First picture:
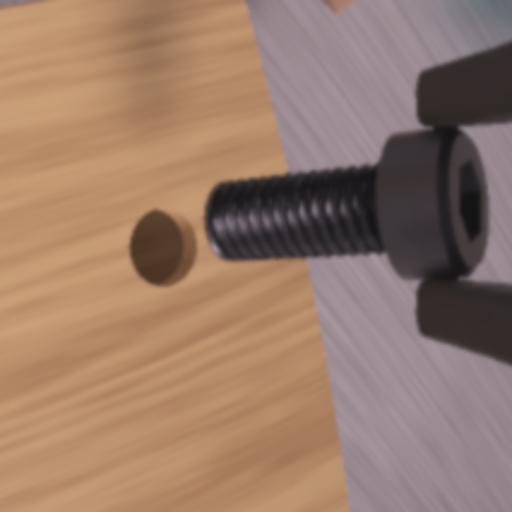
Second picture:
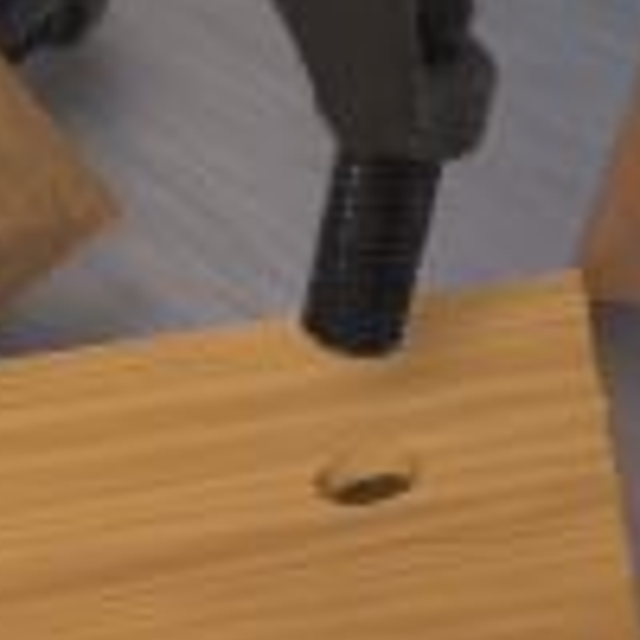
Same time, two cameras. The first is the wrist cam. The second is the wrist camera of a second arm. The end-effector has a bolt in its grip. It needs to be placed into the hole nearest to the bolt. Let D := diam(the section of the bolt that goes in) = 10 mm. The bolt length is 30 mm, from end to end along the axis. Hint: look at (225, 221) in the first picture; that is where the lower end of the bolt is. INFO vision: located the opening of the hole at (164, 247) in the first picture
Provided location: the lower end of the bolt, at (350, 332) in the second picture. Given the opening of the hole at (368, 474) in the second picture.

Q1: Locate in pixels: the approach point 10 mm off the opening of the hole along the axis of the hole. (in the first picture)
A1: (206, 248)
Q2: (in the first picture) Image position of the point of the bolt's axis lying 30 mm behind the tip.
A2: (468, 201)
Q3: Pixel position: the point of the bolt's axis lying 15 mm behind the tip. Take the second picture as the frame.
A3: (381, 194)
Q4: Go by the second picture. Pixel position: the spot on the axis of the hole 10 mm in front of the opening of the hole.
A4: (349, 386)
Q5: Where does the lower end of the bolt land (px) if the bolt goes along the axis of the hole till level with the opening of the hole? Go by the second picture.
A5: (378, 456)
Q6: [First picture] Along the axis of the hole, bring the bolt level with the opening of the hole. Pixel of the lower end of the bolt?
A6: (164, 222)
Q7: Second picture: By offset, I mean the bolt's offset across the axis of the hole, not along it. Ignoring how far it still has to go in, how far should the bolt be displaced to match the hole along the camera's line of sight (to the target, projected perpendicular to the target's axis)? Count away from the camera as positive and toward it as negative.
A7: -3.0 mm
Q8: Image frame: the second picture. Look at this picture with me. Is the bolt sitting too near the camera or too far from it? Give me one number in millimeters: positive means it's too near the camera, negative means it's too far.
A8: -3.0 mm
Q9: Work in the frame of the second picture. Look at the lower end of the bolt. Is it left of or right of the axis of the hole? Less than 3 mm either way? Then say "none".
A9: none
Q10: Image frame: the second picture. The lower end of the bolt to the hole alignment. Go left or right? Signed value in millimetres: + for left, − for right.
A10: +1.2
